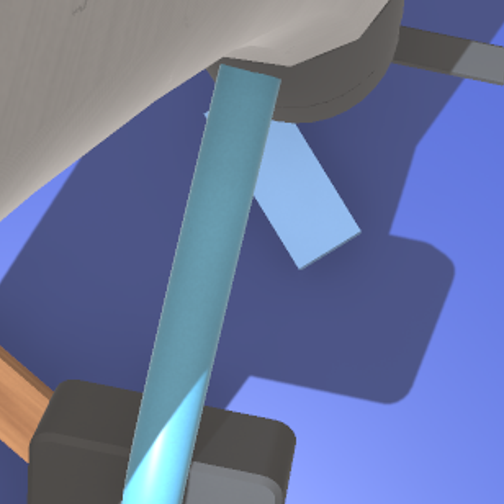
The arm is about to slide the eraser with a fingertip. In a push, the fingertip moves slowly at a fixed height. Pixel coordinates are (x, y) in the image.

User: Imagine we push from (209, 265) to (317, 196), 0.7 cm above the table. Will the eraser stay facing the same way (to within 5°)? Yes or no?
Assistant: No
